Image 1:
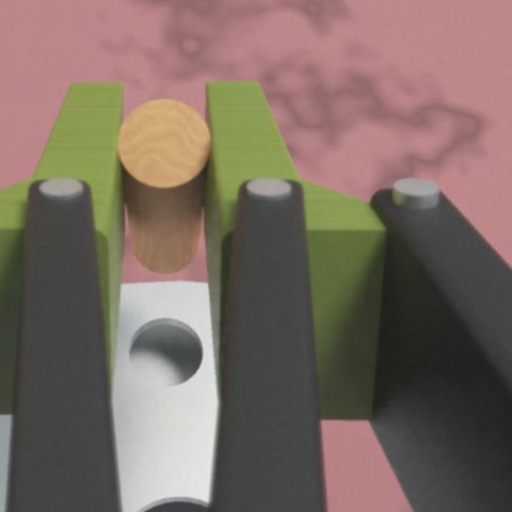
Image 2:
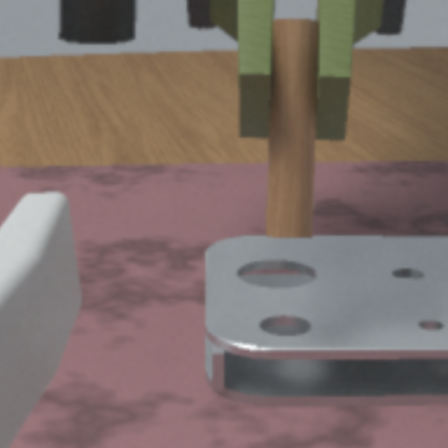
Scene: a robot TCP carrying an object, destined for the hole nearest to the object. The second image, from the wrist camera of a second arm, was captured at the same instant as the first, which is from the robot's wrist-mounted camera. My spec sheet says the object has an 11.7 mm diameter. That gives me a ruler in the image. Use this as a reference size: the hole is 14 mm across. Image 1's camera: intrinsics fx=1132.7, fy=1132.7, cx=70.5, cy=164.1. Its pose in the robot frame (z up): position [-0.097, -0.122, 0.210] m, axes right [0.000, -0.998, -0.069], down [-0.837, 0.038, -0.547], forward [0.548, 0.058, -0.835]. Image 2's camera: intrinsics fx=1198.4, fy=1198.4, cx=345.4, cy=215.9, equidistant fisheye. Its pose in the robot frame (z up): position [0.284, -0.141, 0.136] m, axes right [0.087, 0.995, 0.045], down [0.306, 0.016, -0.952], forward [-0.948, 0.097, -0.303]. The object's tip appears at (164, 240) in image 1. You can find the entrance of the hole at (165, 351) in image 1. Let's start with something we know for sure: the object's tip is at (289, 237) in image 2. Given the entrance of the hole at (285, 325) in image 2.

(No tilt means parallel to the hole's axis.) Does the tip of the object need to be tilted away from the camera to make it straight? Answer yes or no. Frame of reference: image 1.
no
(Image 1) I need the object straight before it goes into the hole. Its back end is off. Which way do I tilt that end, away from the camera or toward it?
Away from the camera.
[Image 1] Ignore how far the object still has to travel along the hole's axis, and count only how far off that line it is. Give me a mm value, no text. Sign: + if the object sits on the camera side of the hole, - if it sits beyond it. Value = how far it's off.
-8.4
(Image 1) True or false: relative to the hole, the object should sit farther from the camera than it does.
False
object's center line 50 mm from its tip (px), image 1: (164, 153)
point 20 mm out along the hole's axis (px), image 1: (165, 304)
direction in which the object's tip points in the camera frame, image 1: [0.08, 0.29, 0.95]
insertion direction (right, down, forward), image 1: [0.07, 0.55, 0.83]
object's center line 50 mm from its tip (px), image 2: (295, 38)
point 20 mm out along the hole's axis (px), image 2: (287, 254)
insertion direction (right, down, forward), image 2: [-0.05, 0.95, 0.30]
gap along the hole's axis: 27.7 mm
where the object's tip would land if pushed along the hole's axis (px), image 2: (285, 338)
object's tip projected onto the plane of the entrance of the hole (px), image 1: (164, 311)
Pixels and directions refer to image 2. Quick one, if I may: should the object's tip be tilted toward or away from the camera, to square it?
Away
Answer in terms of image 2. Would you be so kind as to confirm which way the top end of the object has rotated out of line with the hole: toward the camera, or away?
Away
